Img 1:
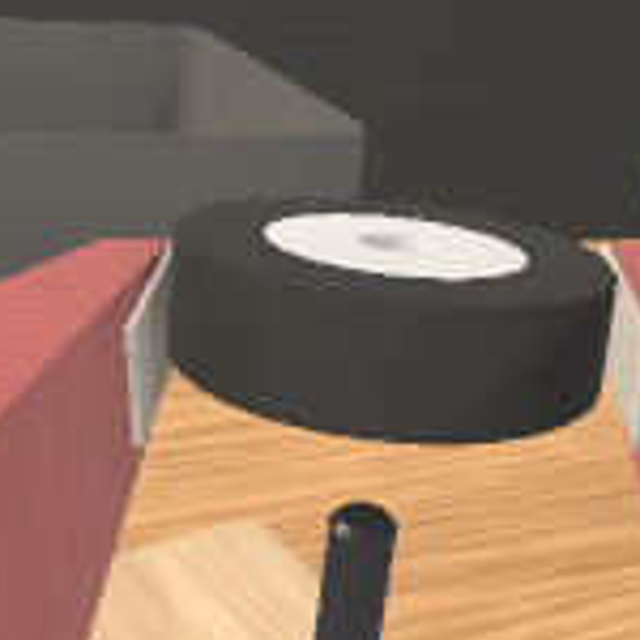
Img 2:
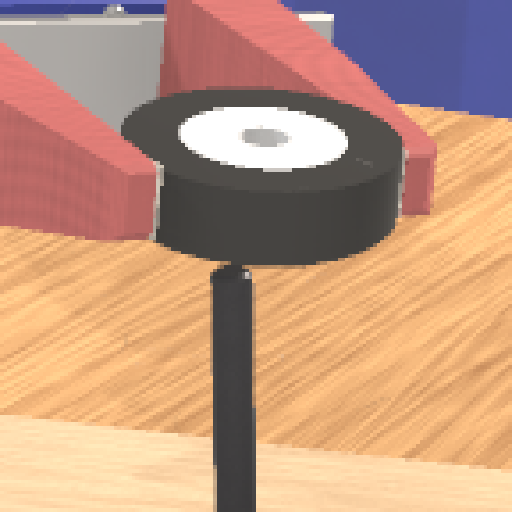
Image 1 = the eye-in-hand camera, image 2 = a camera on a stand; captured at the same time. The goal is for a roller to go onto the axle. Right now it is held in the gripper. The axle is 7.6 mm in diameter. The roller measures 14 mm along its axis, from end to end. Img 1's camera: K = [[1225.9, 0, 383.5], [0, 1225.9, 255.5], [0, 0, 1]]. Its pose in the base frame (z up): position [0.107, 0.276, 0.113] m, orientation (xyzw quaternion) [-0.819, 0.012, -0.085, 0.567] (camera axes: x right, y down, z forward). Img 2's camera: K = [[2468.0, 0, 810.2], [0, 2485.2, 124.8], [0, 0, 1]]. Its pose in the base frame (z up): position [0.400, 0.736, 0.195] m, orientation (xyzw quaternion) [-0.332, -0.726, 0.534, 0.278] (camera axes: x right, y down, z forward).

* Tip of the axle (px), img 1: [364, 515]
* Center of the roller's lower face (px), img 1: [382, 363]
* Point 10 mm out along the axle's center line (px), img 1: [375, 436]
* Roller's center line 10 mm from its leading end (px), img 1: [392, 279]
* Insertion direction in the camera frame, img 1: [-0.13, 0.93, 0.34]
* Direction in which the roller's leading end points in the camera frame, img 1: [-0.11, 0.97, 0.23]
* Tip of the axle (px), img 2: [231, 270]
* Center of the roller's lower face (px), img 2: [258, 210]
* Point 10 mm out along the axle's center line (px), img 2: [230, 217]
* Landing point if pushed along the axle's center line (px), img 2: [259, 285]
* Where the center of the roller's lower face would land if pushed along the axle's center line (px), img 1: [367, 470]

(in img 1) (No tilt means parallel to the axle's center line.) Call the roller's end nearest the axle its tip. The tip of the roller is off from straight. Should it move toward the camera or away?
away

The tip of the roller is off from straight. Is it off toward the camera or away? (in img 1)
toward

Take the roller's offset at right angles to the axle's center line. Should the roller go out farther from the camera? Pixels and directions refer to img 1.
No

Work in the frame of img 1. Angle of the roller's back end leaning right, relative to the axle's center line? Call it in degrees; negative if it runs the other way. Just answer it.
-1
